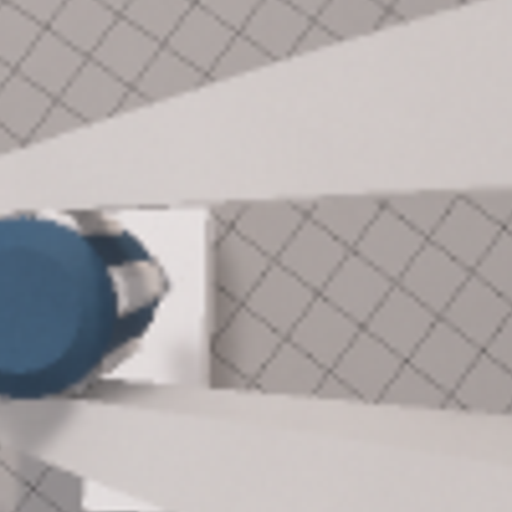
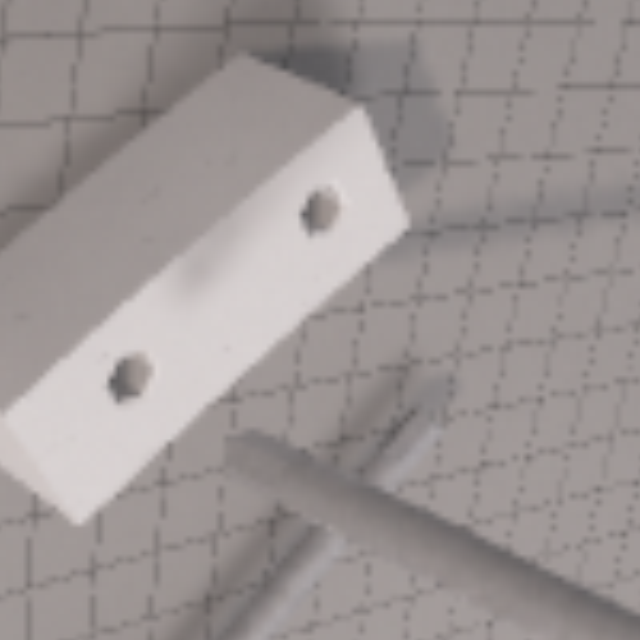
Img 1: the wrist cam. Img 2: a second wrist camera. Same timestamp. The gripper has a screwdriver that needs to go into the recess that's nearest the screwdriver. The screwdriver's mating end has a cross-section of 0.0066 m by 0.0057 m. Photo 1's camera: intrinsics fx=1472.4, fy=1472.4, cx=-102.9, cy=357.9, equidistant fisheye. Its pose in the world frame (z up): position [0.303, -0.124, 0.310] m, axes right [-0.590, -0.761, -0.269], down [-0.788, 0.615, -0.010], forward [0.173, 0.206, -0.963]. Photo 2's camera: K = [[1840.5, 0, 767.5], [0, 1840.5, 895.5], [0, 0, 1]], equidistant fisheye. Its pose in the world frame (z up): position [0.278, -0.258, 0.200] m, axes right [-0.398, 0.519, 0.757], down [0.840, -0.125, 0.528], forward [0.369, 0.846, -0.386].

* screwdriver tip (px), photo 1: [147, 273]
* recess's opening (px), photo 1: [152, 286]
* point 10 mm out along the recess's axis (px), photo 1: [147, 283]
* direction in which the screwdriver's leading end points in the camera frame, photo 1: [0.27, -0.09, 0.96]
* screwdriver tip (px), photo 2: [240, 452]
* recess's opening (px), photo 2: [134, 378]
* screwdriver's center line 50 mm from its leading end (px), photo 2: [575, 620]
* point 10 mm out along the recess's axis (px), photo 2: [179, 408]
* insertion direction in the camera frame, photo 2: [-0.76, -0.53, 0.39]
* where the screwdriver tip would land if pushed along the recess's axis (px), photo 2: [123, 376]
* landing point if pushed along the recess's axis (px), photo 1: [160, 281]
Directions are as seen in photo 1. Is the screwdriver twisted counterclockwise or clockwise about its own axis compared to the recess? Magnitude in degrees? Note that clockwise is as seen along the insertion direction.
Unclear from this view: probably between 10° clockwise and 26° counterclockwise. A closer look or another angle would help.
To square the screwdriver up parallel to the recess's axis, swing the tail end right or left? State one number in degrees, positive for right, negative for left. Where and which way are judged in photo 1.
0
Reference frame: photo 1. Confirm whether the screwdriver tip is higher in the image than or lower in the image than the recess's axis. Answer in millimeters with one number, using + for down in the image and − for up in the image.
-0.9
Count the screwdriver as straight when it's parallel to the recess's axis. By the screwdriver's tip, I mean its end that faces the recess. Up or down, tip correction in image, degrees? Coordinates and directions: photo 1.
Down 6°
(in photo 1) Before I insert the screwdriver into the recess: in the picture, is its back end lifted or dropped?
Dropped
